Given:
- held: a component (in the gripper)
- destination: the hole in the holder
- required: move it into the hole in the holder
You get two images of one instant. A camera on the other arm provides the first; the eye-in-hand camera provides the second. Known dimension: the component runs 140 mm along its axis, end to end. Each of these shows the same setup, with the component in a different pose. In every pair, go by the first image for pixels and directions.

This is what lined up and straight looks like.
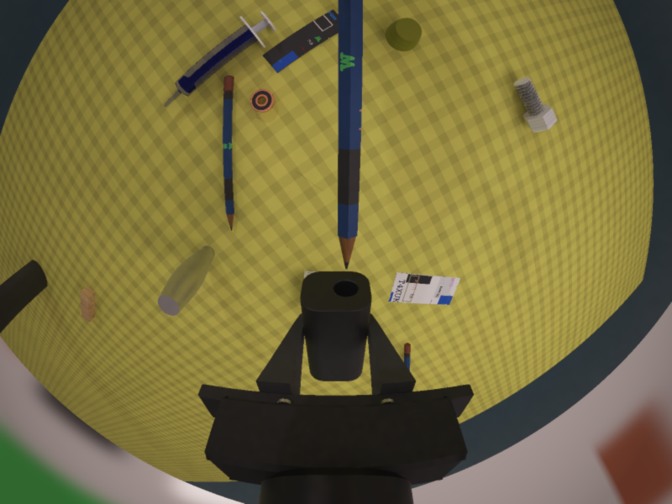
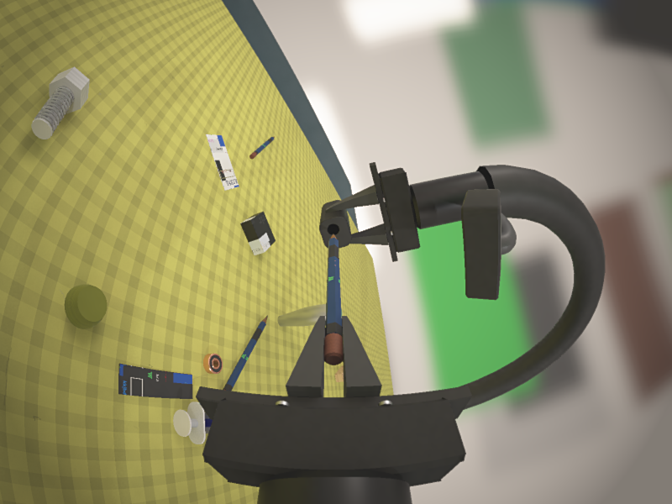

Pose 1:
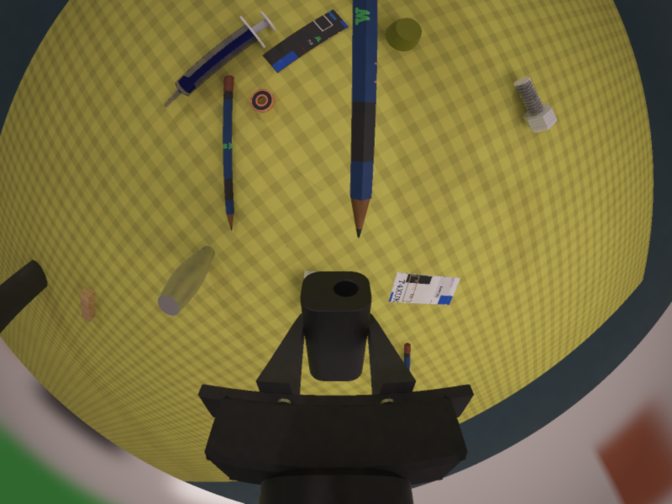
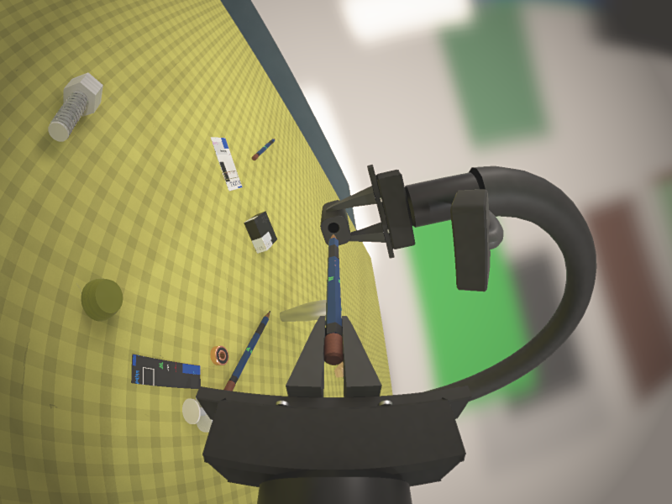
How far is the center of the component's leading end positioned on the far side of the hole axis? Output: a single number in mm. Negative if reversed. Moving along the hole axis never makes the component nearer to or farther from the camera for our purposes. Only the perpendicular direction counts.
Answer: -0.5
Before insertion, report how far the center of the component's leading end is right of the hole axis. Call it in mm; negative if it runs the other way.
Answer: 4.4
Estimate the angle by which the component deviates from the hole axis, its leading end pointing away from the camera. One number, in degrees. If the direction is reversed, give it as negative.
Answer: 0
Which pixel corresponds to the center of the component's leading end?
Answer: [358, 237]
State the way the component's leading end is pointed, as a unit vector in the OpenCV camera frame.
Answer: [0.00, 0.84, 0.54]
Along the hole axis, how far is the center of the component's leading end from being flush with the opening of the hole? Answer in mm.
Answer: 26.1 mm

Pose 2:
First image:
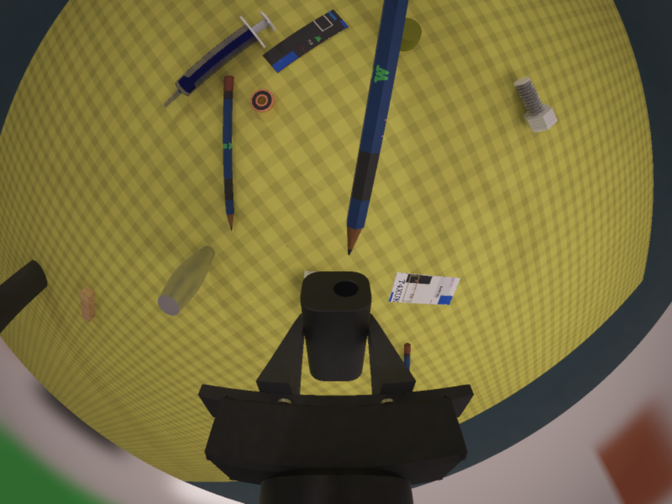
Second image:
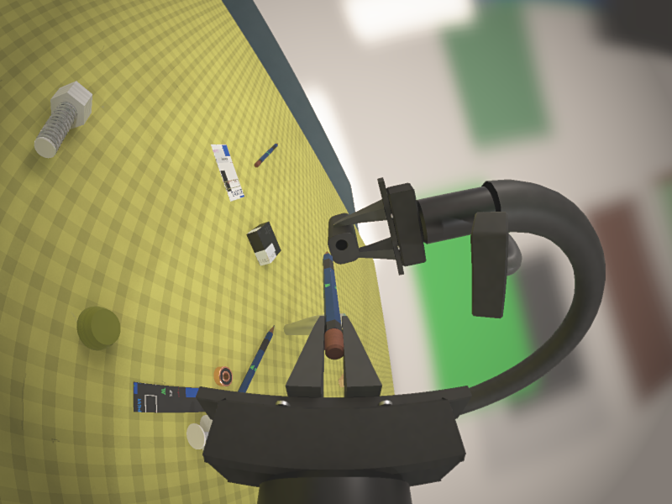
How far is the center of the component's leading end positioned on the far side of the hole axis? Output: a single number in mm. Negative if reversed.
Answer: 13.5
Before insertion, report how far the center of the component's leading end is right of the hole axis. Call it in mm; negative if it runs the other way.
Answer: 0.9
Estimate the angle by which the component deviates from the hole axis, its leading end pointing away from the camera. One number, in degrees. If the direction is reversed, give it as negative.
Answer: 5
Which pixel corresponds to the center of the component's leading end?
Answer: [348, 254]
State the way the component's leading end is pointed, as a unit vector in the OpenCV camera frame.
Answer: [-0.13, 0.78, 0.61]
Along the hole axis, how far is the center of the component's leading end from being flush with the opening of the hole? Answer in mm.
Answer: 8.4 mm

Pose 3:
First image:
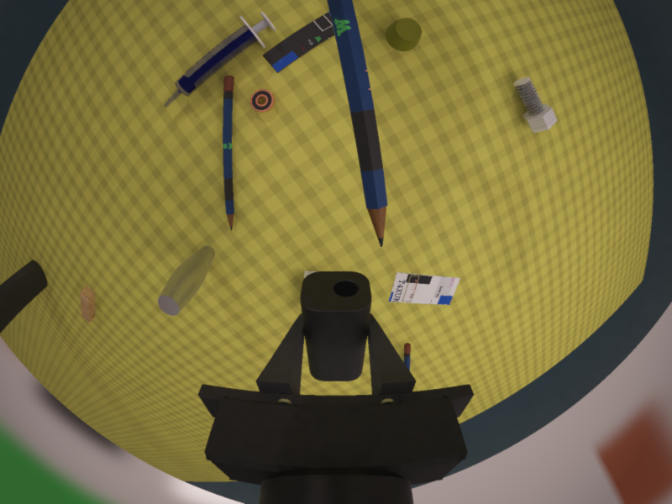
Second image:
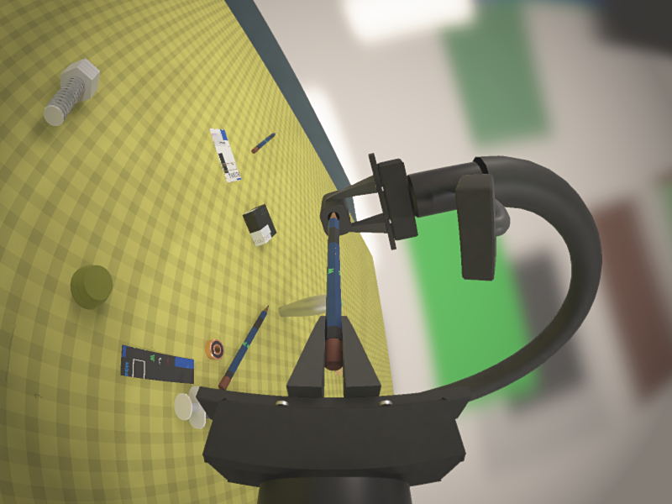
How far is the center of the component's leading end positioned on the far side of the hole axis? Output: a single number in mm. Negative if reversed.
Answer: -2.2
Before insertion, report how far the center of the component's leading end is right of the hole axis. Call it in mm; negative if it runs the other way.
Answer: 13.4
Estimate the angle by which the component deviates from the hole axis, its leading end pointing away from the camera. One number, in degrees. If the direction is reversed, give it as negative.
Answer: -2
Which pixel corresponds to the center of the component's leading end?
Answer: [381, 246]
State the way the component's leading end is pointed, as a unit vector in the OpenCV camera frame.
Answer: [0.18, 0.85, 0.49]
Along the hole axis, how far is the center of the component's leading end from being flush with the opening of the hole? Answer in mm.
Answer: 24.0 mm

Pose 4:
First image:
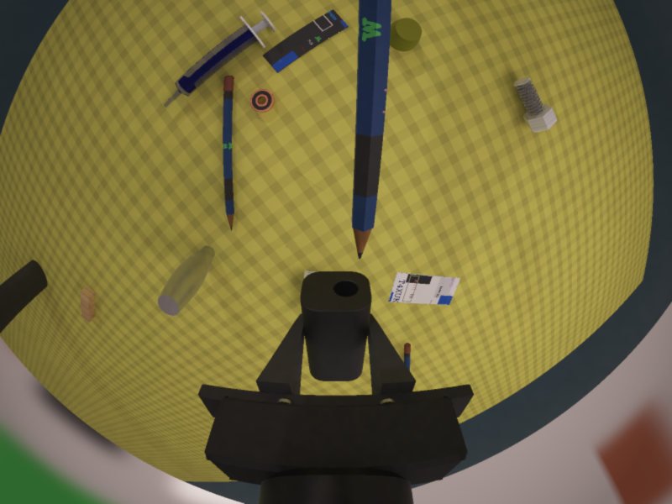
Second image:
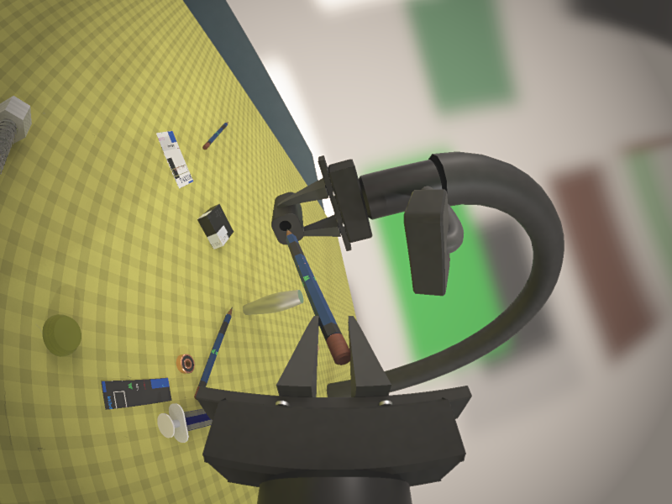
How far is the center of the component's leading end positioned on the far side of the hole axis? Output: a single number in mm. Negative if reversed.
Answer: -3.8
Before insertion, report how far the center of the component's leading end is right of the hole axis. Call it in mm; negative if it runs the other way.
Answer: 5.1
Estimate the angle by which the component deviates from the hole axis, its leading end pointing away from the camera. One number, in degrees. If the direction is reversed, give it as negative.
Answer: 11
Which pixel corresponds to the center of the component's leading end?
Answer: [359, 258]
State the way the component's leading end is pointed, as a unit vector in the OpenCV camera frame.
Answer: [0.00, 0.72, 0.69]
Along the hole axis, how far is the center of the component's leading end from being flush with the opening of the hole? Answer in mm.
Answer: 18.7 mm
